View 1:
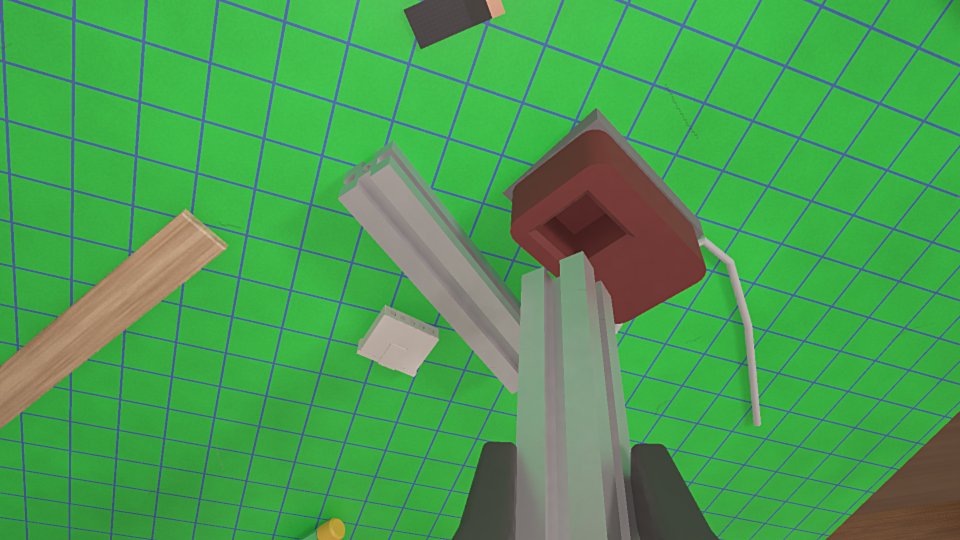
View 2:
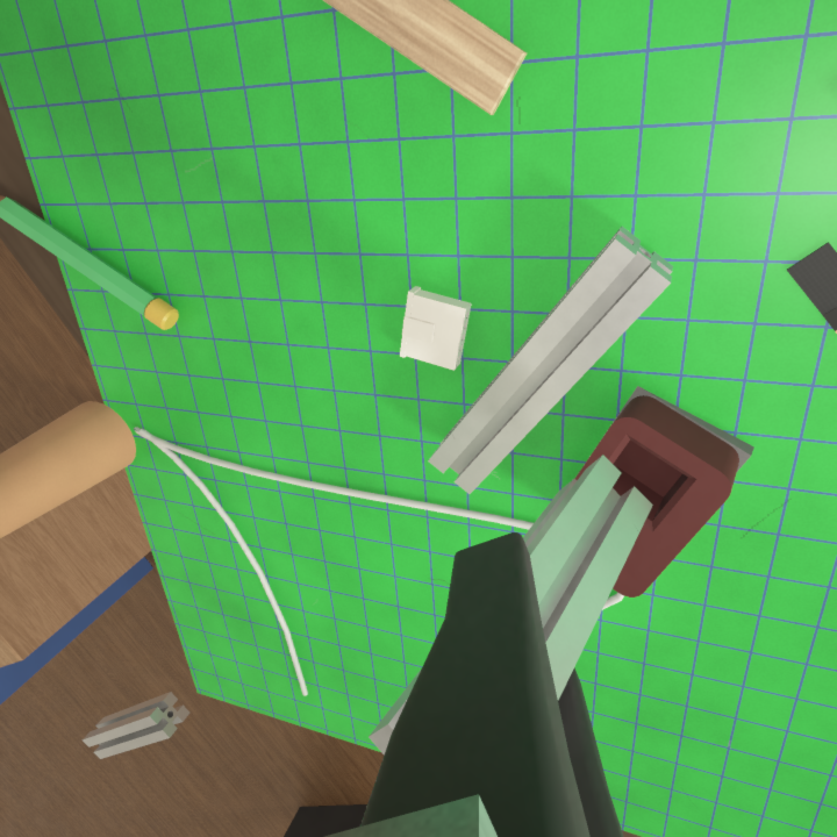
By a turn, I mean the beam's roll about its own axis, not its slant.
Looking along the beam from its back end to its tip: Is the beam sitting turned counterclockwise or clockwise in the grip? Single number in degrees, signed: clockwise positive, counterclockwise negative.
-27
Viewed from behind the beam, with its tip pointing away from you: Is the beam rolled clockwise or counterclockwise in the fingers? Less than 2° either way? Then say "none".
counterclockwise
